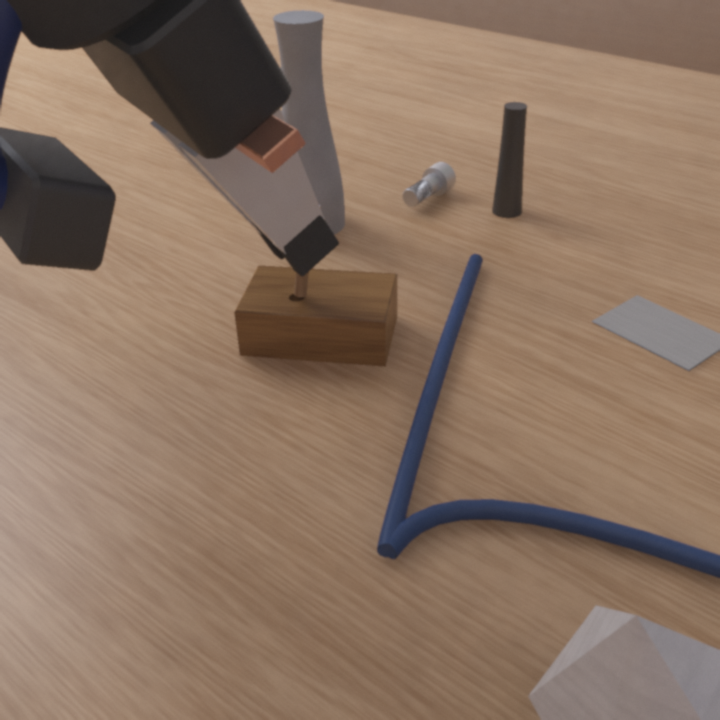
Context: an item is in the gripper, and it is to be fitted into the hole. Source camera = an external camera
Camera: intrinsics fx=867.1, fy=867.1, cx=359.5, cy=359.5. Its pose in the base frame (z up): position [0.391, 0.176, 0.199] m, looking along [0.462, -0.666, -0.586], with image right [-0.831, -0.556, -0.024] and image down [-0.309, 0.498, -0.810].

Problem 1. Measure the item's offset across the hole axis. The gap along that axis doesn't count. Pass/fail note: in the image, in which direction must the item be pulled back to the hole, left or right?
Left
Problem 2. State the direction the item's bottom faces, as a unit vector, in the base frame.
[0.06, 0.15, -0.99]
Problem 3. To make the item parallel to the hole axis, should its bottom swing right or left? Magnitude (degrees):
Right, 8 degrees
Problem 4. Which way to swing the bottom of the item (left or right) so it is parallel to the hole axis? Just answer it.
Right
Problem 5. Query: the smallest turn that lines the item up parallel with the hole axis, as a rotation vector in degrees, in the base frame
[-9, 4, 0]
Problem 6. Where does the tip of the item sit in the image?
(300, 294)
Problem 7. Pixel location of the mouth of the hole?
(296, 297)
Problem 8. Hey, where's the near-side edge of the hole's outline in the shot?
(297, 301)
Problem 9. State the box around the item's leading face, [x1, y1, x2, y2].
[294, 291, 306, 297]
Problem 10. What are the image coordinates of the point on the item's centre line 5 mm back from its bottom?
(301, 282)
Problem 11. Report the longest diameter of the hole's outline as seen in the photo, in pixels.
16 px
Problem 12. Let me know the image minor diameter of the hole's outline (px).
8 px
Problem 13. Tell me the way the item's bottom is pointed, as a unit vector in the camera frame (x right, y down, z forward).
[-0.11, 0.86, 0.50]
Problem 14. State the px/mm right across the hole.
2.6
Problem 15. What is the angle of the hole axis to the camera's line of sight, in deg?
58 degrees
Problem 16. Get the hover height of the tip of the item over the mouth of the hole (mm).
1.8 mm
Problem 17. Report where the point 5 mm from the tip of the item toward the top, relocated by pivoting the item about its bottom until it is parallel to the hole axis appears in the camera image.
(299, 283)
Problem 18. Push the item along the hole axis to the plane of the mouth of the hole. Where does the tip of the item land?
(300, 298)
